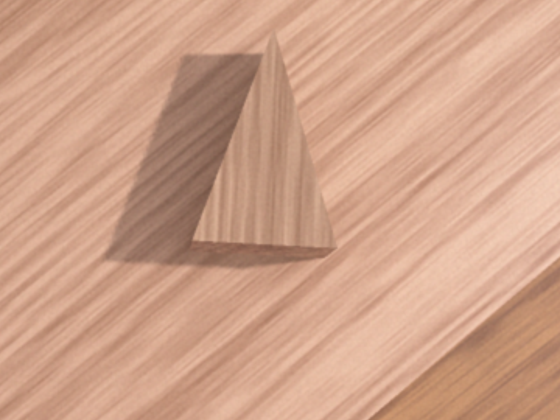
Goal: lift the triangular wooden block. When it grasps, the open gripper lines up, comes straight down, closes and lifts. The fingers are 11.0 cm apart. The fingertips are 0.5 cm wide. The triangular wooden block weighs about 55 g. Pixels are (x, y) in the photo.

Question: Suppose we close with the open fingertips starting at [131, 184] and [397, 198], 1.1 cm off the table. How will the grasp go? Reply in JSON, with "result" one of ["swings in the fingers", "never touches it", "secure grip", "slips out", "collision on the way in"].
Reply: {"result": "secure grip"}
